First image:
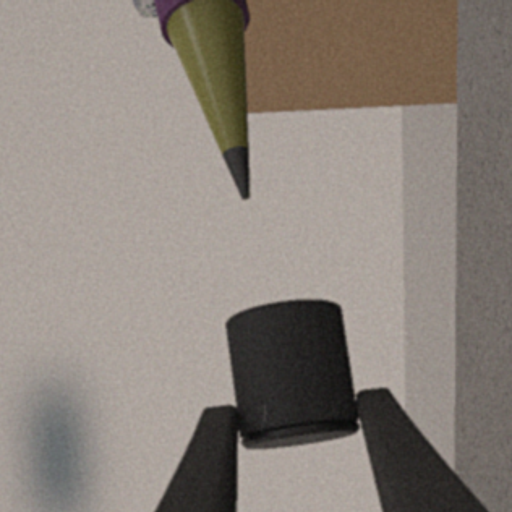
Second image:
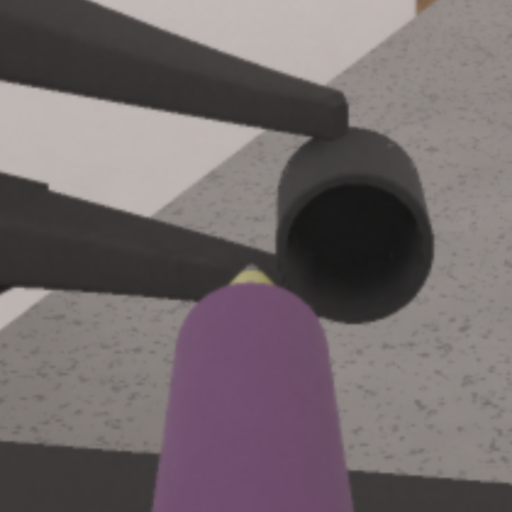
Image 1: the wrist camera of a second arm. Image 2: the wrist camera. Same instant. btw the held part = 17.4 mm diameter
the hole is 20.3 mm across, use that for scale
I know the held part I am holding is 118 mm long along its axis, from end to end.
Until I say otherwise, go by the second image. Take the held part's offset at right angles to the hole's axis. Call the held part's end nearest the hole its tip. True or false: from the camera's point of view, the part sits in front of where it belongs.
True
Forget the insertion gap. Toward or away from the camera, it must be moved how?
Away from the camera
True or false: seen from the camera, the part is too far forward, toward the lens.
True
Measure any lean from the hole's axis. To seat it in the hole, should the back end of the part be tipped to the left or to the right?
left
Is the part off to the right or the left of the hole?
It's off to the left.
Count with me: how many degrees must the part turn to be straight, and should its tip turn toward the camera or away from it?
5 degrees, toward the camera.
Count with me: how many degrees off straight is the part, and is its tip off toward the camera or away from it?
5 degrees, away from the camera.
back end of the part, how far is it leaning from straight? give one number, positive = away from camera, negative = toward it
-5°
